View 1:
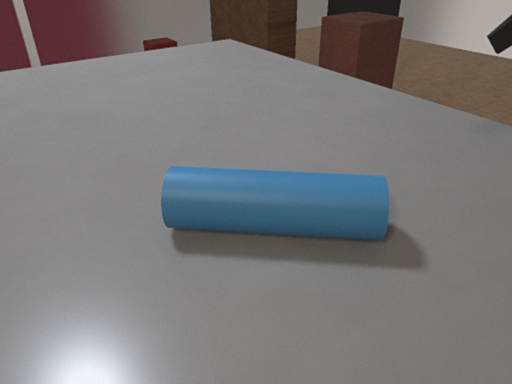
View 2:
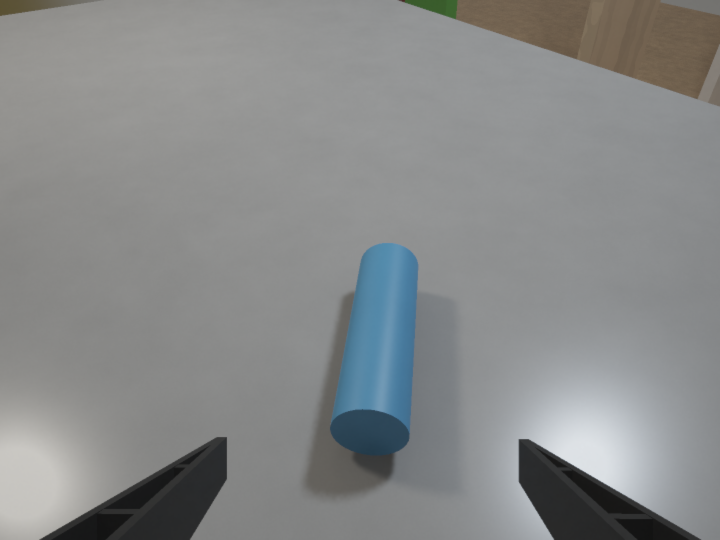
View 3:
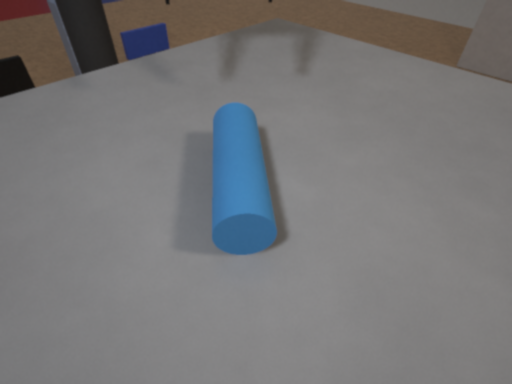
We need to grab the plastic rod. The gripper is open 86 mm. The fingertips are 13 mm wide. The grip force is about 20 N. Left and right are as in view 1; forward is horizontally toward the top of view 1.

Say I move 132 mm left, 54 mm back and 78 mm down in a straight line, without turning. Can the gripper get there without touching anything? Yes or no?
No
